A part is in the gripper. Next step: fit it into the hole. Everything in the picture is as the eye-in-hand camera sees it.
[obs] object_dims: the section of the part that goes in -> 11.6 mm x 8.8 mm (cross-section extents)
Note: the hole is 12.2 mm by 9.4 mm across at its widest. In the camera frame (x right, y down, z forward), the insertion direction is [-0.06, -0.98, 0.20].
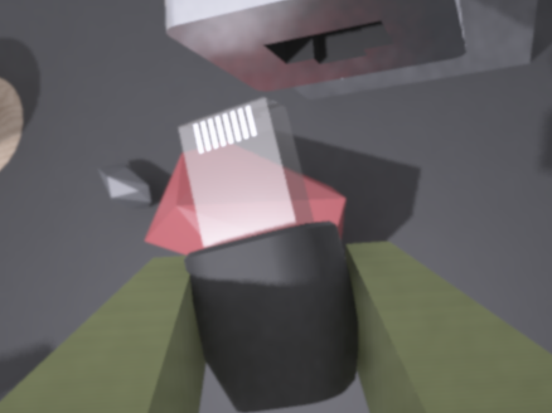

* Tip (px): (232, 115)
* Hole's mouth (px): (329, 44)
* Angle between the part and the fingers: 70 degrees
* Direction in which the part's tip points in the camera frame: [-0.22, -0.95, 0.20]
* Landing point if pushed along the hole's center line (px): (230, 81)
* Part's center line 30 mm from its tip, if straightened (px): (246, 375)
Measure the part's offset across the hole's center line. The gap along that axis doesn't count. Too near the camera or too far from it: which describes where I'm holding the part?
Too far from it.
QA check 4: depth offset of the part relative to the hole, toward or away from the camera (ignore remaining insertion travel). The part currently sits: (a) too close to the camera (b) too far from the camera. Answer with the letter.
b
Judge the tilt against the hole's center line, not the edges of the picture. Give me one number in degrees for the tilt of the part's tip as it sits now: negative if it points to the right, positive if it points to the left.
+10°
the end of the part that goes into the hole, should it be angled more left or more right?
right
